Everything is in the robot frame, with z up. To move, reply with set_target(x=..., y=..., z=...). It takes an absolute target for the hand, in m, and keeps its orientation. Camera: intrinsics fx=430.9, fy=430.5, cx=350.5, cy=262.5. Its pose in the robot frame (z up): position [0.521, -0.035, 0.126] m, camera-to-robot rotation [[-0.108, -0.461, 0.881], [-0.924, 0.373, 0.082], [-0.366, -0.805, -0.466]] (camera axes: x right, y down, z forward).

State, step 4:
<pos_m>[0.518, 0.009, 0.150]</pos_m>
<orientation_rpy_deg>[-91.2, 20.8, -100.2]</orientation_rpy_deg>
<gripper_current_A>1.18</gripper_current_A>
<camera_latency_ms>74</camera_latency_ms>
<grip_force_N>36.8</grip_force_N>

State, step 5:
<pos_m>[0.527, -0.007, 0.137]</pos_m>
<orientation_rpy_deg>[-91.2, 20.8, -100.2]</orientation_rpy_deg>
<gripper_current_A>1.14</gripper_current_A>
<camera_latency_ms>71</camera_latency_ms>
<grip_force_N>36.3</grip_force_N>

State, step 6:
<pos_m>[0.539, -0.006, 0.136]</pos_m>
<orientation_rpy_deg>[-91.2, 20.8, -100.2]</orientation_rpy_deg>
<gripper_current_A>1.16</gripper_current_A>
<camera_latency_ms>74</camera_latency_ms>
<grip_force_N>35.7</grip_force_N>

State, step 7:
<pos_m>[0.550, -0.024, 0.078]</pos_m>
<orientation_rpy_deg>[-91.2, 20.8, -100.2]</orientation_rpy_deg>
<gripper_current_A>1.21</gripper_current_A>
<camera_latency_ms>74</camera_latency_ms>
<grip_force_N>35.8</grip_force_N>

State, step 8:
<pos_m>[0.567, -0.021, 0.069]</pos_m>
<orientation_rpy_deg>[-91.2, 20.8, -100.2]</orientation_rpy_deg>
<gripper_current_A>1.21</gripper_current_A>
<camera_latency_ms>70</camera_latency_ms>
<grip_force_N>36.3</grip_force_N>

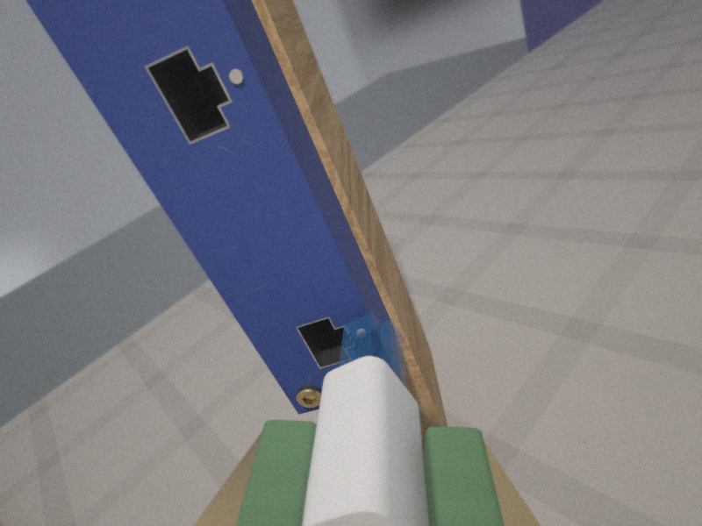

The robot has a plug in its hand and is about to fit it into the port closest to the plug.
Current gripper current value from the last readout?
1.21 A

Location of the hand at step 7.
[0.550, -0.024, 0.078]

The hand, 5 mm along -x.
set_target(x=0.562, y=-0.021, z=0.069)
